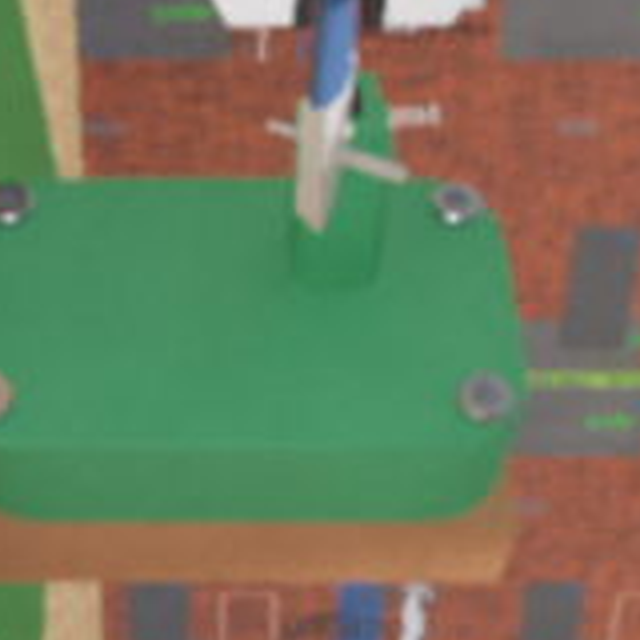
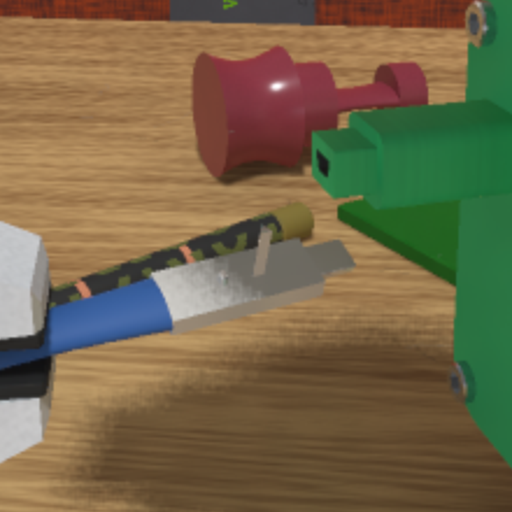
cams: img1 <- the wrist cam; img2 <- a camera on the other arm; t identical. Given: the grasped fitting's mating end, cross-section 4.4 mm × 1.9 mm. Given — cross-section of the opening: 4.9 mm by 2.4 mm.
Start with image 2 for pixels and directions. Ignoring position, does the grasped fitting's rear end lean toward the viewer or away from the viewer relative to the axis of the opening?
Toward
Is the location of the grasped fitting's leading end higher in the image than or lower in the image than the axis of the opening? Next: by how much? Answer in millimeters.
Lower, 11 mm
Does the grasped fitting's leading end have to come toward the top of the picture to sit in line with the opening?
Yes
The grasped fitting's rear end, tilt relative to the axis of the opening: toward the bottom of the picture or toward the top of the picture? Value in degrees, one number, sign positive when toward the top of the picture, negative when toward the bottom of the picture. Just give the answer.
-5
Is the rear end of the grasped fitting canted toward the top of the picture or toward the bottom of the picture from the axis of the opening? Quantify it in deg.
Down, 5°
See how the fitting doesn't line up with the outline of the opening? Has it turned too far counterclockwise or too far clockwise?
clockwise
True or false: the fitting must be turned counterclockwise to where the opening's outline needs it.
True
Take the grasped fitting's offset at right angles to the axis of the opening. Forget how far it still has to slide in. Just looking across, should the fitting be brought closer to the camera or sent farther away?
farther away
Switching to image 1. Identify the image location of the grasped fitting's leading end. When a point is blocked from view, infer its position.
(317,211)
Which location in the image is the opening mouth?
(348,100)
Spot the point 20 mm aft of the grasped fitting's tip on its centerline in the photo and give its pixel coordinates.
(327,91)
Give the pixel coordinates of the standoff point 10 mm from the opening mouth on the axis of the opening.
(357,31)
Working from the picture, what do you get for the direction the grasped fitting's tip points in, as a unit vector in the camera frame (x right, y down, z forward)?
[0.03, 0.49, 0.87]
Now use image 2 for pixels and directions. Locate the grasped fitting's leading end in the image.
(346,257)
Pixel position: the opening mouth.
(322,164)
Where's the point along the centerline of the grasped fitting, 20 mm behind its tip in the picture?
(178,299)
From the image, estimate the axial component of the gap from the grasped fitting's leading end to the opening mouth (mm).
3 mm
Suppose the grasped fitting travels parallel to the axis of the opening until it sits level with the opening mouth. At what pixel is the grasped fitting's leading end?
(373,253)
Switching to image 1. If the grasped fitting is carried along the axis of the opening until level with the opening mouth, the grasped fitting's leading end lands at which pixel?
(315,232)
